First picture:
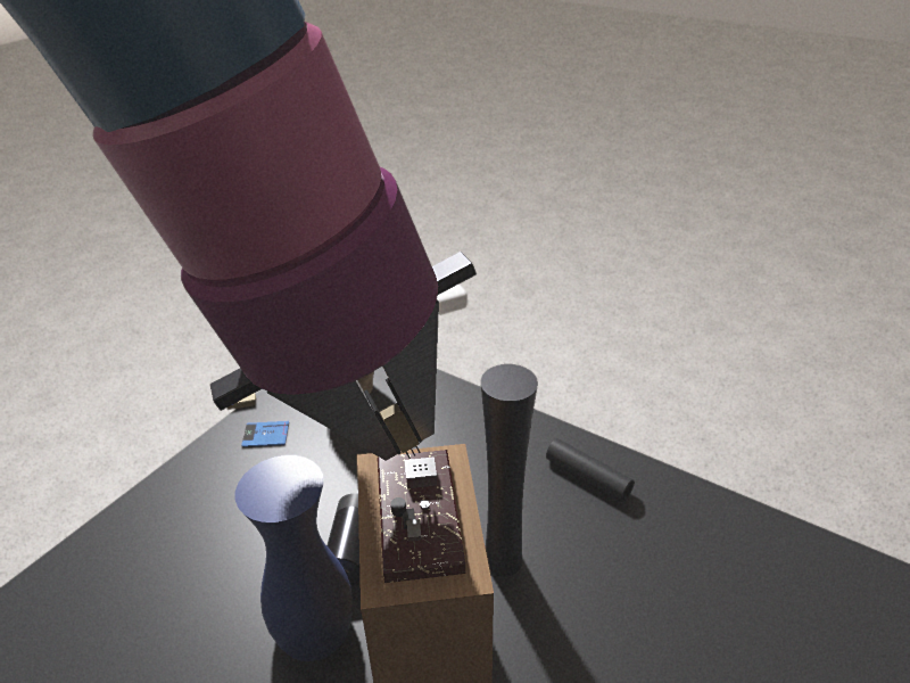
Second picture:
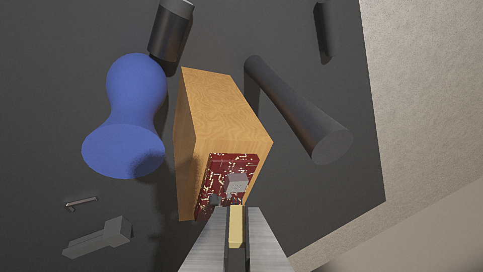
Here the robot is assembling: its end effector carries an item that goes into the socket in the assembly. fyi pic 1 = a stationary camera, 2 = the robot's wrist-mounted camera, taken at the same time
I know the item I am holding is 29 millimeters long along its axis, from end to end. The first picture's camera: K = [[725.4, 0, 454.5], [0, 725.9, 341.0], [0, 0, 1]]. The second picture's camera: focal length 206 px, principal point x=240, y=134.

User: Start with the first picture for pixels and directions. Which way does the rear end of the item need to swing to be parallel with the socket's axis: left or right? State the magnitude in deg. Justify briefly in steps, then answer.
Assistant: Tip at x=413, y=453
20 mm back along its center line: x=397, y=424
If it were straight, that would be at x=411, y=421
The difference has a component of 13.9 px left
At about 2.33 px/mm, that's 13.9 / 2.33 = 6.0 mm
Its rear end leans asin(6.0 / 20) = 17° that way, so its tip points right
Final answer: Right, 17°
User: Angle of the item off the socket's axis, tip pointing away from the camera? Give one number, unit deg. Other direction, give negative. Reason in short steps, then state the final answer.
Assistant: Tip at x=413, y=453
20 mm back along its center line: x=397, y=424
If it were straight, that would be at x=411, y=421
The difference has a component of 0.7 px closer to the camera
At about 1.6 px/mm, that's 0.7 / 1.6 = 0.4 mm
Its rear end leans asin(0.4 / 20) = 1° that way, so its tip points farther from the camera
Final answer: 1
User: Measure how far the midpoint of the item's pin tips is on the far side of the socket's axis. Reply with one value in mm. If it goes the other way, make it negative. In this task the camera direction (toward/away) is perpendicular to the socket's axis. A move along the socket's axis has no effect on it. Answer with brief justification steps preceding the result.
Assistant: The first picture: tip at x=413, y=453, socket at x=420, y=467
The second picture: tip at x=237, y=199, socket at x=237, y=187
Let g be the gap along the axis, d the offset away from the first picture's camera, and s the offset to the right in the first picture
s ≈ -2.5 mm
In the first picture it looks 6.3 mm out along the axis: 0.68 g + 0.73 d = 6.3
In the second picture it looks 7.3 mm out along the axis: 0.82 g - 0.5 d + 0.29 s = 7.3
Solving: g = 9.6 mm, d = -0.3 mm
Final answer: -0.3
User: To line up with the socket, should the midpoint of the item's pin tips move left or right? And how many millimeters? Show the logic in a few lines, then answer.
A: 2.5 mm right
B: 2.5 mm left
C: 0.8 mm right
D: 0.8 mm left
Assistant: Tip at x=413, y=453, socket at x=420, y=467
Gap along the axis ≈ 9.6 mm
Pushed straight in, it lands at x=415, y=468
Its miss has a component of 5.5 px left
Scale that way ≈ 2.2 px/mm
Offset = 5.5 / 2.2 = 2.5 mm
Final answer: A
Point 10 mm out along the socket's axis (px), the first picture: x=419, y=451
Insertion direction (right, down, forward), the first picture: [0.02, 0.80, 0.60]
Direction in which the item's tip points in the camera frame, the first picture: [0.31, 0.73, 0.61]
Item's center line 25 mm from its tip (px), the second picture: x=237, y=238
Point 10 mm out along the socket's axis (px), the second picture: x=241, y=199
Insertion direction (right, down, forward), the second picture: [-0.29, -0.60, 0.74]
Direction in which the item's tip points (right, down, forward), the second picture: [0.00, -0.57, 0.82]
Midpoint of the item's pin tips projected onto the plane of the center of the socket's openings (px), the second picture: x=233, y=187
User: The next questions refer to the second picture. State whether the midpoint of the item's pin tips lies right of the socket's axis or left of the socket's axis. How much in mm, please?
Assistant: Left, 2.4 mm
